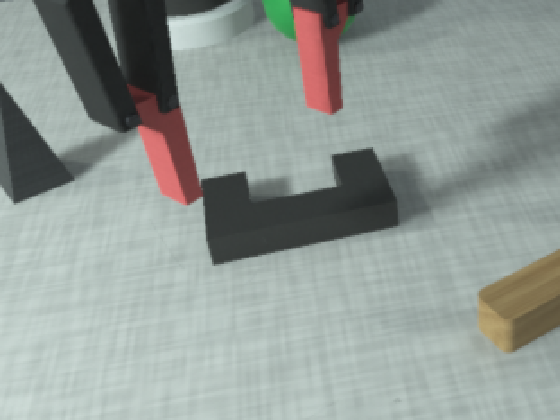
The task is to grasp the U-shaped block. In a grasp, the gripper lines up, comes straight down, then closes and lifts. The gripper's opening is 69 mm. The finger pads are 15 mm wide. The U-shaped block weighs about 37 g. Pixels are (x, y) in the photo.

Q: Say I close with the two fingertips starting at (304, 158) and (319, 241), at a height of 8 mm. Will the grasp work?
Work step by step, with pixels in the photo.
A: Way in: clear.
The fingers overlap it by 6 mm from their tips.
Width at the pads: 21 mm
Once gripped, the pads press on it head-on.
Weight: about 37 g
Center of mass: (299, 207), 11 mm horizontally from the middle of where it's gripped
The pads can hold that.
Answer: Yes
